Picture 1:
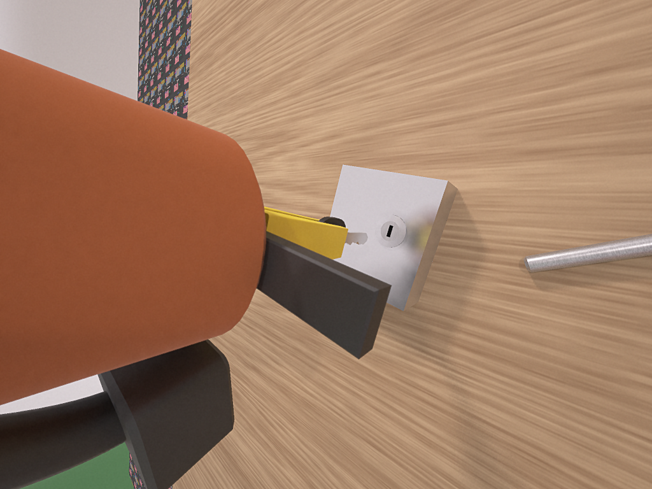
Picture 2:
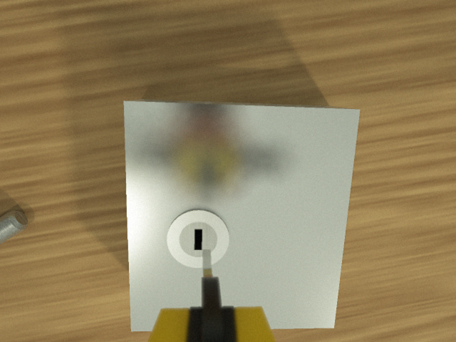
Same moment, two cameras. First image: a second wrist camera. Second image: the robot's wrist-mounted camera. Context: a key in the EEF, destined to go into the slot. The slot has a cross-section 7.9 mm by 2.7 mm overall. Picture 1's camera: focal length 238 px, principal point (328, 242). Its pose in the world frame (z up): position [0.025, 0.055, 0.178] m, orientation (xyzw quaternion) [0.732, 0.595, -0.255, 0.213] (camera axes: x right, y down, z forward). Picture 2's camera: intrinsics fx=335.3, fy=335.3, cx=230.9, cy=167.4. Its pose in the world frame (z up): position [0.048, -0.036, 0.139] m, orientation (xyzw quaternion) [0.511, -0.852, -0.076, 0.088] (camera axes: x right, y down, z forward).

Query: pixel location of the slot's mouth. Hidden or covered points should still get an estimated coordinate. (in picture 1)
(389, 231)
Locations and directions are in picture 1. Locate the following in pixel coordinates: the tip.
(366, 238)
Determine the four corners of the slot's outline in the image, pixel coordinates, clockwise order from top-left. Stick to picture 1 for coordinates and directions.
(389, 224), (393, 226), (389, 237), (386, 236)
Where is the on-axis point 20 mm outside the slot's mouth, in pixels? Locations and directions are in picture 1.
(375, 230)
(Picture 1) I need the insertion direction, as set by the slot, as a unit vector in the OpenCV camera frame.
[0.63, -0.01, 0.78]
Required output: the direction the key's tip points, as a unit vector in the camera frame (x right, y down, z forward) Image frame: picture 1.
[0.65, -0.02, 0.76]
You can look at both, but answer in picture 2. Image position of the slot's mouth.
(198, 239)
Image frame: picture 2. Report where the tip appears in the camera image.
(206, 256)
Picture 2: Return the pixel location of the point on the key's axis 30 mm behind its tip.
(210, 328)
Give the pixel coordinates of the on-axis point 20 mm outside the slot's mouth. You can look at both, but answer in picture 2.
(196, 269)
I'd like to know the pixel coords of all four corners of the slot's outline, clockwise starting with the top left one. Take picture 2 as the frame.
(194, 229), (202, 229), (202, 250), (194, 250)
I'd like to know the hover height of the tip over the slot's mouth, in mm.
23 mm
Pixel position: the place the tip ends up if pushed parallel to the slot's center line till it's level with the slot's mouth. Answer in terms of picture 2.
(206, 223)
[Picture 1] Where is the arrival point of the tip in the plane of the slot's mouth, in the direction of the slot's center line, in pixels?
(383, 238)
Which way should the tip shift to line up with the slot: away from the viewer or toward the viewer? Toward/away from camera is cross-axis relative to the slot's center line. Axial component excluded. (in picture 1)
toward
